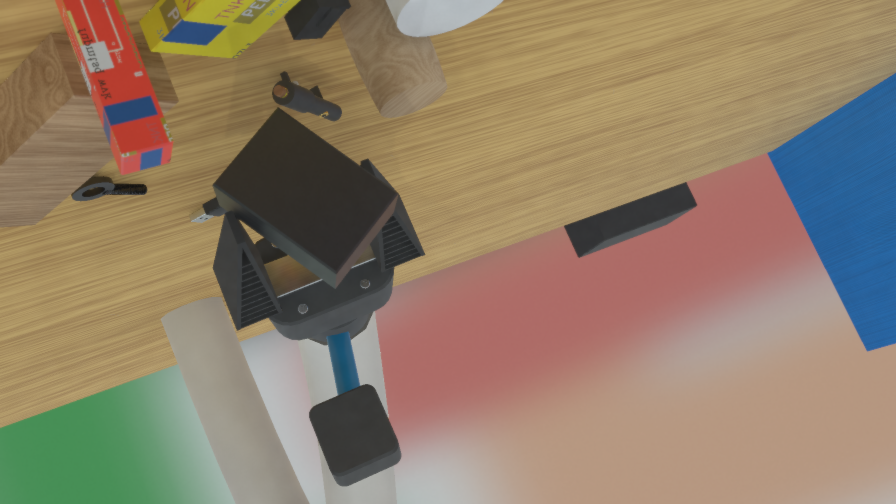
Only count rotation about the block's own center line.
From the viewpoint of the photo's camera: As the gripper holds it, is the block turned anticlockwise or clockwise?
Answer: Anticlockwise
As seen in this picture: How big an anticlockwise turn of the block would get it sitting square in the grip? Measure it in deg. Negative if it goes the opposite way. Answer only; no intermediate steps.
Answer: -32
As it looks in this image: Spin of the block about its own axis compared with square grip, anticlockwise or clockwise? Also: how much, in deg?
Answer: 32° anticlockwise
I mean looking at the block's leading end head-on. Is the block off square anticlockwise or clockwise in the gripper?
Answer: Anticlockwise
